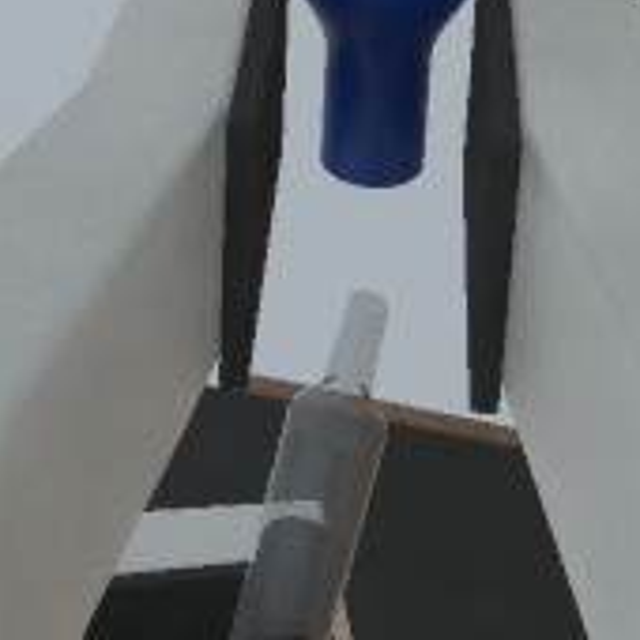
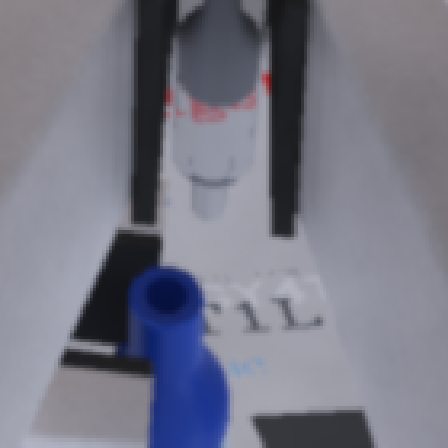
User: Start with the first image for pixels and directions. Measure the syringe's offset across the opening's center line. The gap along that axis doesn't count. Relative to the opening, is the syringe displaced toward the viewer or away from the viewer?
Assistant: Away from the viewer
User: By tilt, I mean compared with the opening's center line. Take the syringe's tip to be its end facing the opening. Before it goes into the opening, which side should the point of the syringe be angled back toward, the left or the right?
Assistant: It should be angled back toward the left.
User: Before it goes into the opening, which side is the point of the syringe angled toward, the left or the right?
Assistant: It's angled toward the right.
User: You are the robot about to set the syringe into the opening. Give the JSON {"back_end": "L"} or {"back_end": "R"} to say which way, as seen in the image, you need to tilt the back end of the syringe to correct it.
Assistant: {"back_end": "R"}
